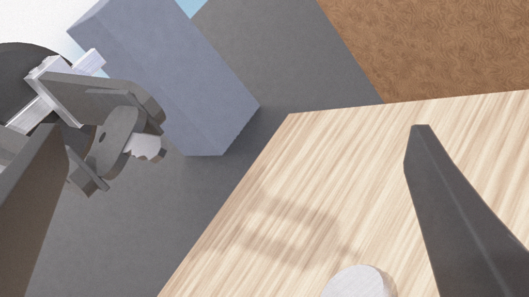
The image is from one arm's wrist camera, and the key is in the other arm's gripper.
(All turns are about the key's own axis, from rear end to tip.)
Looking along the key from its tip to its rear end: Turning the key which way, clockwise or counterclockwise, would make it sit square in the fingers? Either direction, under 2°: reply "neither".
clockwise

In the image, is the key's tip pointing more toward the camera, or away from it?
toward

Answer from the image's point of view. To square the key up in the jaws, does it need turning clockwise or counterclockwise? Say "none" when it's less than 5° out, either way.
clockwise
